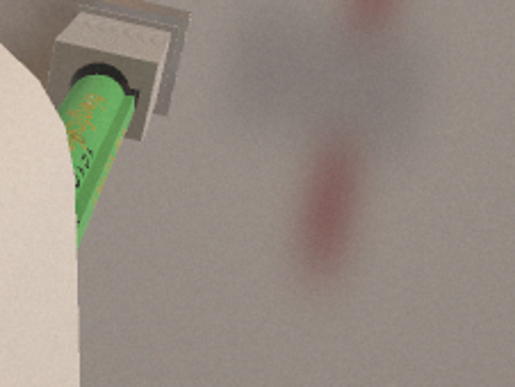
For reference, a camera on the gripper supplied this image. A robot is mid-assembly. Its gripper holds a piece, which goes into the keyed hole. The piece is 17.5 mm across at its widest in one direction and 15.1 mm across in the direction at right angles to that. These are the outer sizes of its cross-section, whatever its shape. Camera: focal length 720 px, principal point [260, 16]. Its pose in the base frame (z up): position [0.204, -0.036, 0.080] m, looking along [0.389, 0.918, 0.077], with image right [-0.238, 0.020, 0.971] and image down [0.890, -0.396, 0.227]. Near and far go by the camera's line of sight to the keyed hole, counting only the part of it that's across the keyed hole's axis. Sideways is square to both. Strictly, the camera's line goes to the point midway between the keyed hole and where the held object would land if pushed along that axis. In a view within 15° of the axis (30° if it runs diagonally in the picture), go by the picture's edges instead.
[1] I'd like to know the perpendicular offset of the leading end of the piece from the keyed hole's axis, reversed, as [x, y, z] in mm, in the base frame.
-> [1.2, -0.2, -1.3]

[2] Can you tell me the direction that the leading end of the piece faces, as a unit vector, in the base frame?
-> [0.17, 0.98, 0.00]

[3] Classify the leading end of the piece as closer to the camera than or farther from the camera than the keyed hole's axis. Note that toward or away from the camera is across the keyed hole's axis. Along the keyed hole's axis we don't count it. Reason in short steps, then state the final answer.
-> Leading end at [97, 101], keyed hole at [99, 91]
Gap along the axis ≈ 10.0 mm
Pushed straight in, it lands at [104, 88]
Its miss has a component of 5.0 px closer to the camera
Scale that way ≈ 3.34 px/mm
Offset = 5.0 / 3.34 = 1.5 mm
Answer: Closer

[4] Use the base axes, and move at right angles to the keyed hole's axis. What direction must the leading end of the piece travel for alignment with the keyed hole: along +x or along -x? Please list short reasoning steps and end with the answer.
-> Move right ≈ -0.9 mm, along [0.29, -0.05, 0.96]
Move farther from the camera ≈ 1.5 mm, along [0.94, -0.17, -0.29]
x: -0.9 × 0.29 + 1.5 × 0.94 = 1.1 mm
Answer: +x

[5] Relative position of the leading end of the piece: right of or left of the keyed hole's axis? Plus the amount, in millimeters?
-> Right, 0.9 mm

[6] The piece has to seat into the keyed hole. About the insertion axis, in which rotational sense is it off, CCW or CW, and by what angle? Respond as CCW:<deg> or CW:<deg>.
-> CCW:12

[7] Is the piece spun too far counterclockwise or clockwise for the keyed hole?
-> Counterclockwise

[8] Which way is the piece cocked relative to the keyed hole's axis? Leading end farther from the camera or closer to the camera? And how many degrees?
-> 0°

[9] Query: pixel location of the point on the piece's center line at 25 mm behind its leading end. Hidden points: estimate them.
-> [76, 138]

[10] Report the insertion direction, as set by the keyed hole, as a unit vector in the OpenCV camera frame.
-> [-0.02, -0.24, 0.97]

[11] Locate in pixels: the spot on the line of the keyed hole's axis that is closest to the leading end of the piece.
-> [92, 104]

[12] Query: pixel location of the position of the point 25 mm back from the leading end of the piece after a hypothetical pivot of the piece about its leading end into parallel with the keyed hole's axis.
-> [76, 138]
